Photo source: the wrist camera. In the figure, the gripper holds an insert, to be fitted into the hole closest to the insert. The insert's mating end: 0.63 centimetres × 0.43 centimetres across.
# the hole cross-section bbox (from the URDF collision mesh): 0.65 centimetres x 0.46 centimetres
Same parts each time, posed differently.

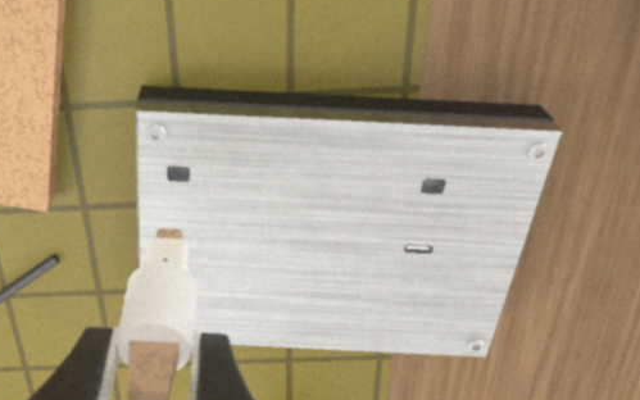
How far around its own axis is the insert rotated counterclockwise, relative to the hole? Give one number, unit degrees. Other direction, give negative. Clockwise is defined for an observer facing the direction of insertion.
0
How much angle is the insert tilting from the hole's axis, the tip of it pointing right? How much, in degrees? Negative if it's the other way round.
0
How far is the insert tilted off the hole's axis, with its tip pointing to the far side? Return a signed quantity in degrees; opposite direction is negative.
0
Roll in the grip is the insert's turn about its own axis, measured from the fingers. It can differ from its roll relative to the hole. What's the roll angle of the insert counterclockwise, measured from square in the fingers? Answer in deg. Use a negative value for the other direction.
0
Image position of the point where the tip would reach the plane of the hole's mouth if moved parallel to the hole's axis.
(178,174)
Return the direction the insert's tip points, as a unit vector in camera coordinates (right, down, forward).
[0.03, -0.58, 0.81]

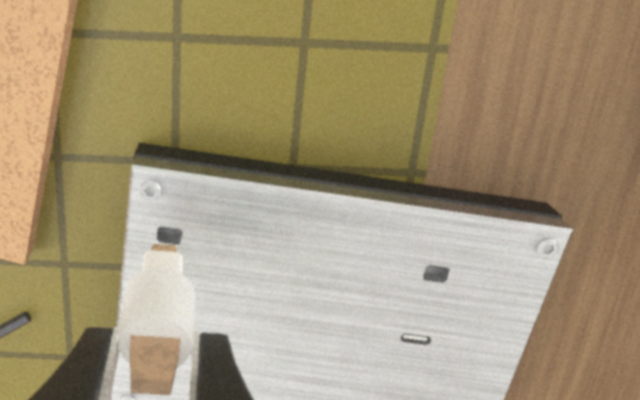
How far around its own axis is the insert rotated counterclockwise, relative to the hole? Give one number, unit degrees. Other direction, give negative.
3
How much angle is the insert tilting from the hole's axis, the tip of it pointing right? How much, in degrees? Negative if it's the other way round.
-3
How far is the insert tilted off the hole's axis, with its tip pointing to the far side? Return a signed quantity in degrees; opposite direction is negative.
0
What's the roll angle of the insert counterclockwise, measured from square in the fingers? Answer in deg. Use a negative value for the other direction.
-2
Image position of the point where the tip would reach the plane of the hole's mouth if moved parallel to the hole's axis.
(168,230)
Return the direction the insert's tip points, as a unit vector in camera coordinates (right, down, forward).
[-0.01, -0.48, 0.88]

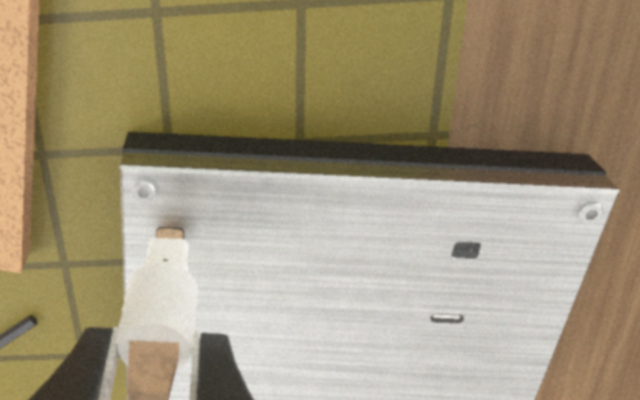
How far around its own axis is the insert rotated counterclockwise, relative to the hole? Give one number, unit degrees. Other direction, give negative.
0
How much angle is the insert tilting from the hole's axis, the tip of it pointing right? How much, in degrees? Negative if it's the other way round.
0
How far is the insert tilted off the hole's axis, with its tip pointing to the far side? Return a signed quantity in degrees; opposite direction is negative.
0
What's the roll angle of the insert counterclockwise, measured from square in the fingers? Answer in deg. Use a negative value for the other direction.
0
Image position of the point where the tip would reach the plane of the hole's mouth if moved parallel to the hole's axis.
(170,236)
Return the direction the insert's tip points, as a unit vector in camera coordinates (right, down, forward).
[0.03, -0.58, 0.82]

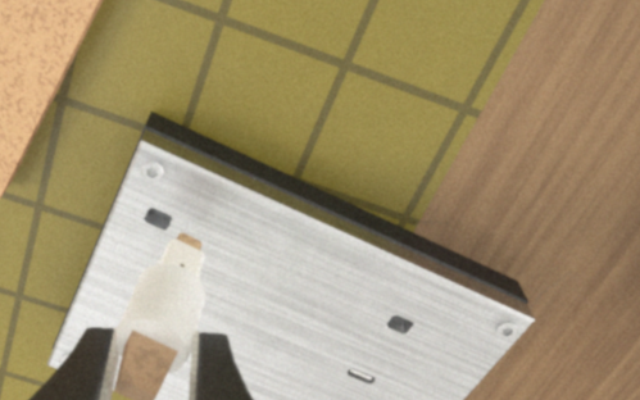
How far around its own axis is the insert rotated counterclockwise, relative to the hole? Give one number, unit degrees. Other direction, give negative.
-1
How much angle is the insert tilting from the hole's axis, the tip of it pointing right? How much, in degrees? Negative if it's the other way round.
4
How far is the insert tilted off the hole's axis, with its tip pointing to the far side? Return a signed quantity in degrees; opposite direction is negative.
1
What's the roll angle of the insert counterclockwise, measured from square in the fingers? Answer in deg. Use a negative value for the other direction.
-23
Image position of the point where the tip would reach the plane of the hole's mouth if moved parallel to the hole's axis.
(192,221)
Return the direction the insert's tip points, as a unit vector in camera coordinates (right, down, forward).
[0.14, -0.53, 0.83]

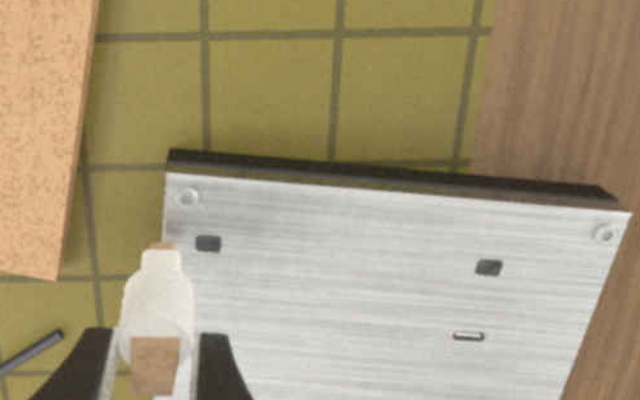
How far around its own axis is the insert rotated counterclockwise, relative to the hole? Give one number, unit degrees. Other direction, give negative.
2
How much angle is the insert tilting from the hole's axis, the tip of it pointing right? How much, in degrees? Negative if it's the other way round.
-2
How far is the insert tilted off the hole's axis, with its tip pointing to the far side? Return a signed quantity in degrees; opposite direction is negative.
0
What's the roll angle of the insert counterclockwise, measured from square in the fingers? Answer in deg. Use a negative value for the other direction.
0
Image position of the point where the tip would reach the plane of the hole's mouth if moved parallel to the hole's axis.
(164,240)
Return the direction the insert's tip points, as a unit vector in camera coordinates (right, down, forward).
[-0.02, -0.49, 0.87]

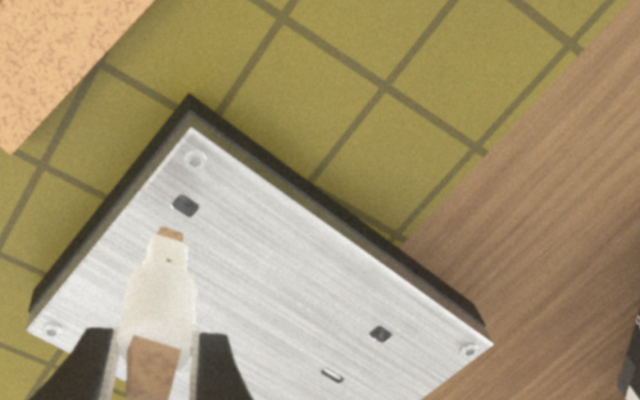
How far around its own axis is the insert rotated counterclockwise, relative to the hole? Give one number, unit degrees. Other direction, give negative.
18
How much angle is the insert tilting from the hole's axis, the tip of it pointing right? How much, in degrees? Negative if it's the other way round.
4
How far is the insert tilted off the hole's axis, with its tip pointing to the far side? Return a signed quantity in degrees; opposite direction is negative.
3
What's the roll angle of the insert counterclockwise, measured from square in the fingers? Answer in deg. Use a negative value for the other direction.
-18
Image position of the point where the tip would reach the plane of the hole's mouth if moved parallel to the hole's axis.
(169,212)
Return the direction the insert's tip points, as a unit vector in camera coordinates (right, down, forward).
[0.03, -0.58, 0.81]

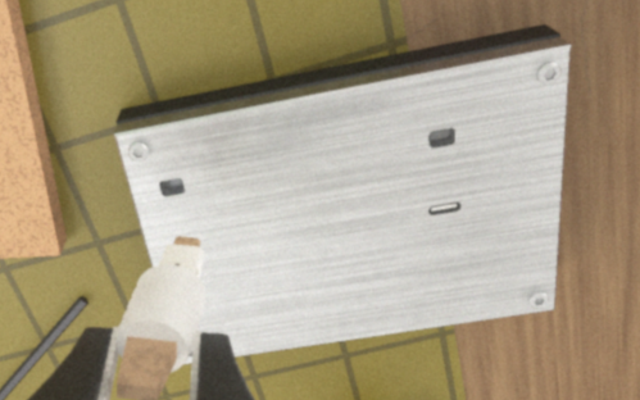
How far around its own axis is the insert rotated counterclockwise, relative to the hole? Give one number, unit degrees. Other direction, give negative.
-14
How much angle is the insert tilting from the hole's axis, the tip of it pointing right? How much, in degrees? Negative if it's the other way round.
6
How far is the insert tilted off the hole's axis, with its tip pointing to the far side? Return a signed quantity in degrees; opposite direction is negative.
1
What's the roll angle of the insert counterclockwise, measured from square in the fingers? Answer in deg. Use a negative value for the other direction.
0
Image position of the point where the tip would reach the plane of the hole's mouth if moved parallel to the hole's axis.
(193,197)
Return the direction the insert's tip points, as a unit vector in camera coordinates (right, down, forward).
[0.13, -0.53, 0.84]

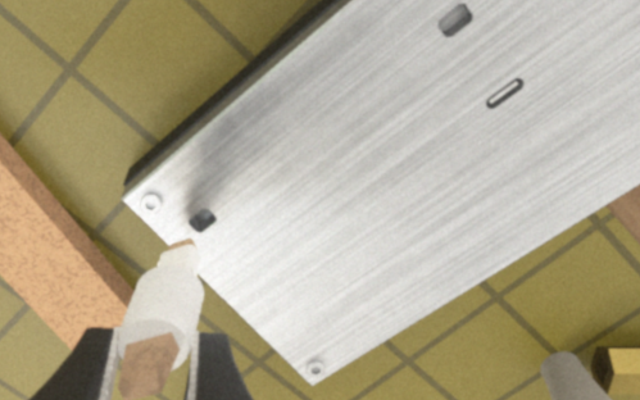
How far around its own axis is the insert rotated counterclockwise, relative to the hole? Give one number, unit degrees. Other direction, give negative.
-20
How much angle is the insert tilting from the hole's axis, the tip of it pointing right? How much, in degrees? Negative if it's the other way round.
3
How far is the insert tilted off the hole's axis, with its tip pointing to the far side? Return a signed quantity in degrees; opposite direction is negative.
3
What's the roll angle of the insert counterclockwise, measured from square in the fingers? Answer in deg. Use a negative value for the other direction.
24
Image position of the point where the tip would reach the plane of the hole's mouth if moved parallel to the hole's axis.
(186,232)
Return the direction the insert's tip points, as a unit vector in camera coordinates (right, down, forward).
[0.11, -0.51, 0.86]
